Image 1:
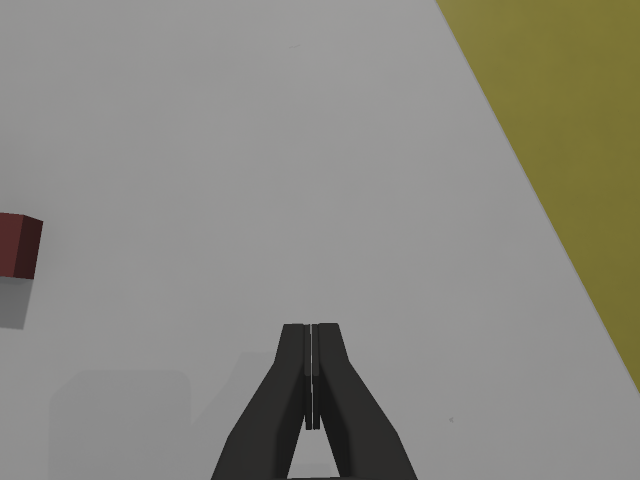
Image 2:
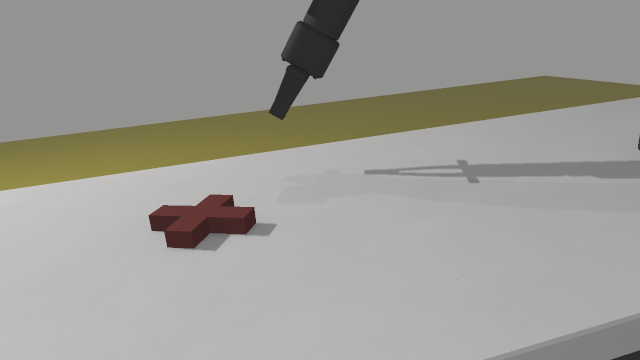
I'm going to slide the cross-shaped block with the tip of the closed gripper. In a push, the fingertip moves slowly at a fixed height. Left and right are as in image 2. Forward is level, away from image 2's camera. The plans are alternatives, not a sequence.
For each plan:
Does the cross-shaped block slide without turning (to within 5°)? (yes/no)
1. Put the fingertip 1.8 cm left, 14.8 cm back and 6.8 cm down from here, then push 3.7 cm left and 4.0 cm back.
no
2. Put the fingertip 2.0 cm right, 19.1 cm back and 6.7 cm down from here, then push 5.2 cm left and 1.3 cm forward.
yes
